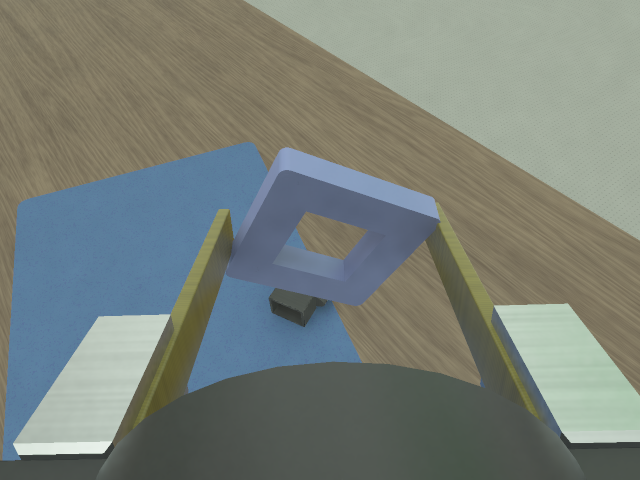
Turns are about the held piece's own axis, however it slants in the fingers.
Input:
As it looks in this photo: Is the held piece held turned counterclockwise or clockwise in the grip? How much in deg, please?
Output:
Clockwise, 27°
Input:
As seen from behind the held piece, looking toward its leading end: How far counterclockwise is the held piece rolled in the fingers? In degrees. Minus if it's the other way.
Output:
-27
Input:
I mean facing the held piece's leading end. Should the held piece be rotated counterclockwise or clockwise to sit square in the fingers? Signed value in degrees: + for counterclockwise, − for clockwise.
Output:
-27
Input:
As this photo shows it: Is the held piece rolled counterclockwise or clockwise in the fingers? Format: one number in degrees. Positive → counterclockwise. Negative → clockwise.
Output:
-27
